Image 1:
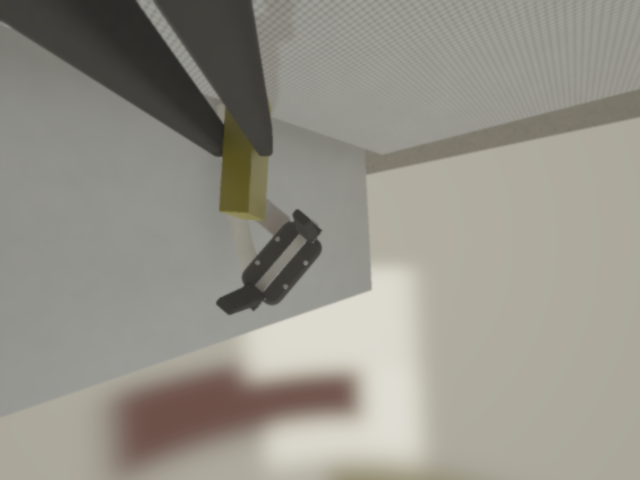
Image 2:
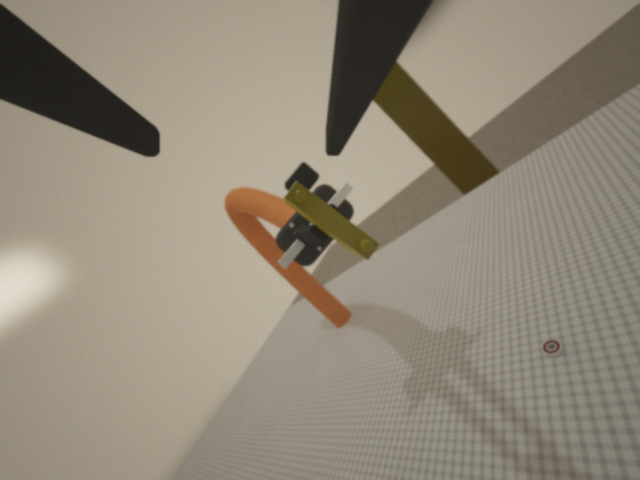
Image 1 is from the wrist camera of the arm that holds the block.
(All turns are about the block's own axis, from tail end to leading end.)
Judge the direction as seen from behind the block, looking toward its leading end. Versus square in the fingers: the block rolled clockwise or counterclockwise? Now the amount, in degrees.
4° clockwise
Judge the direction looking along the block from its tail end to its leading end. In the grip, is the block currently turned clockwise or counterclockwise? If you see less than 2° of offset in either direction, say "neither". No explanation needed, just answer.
Clockwise
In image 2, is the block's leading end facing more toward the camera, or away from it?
Toward
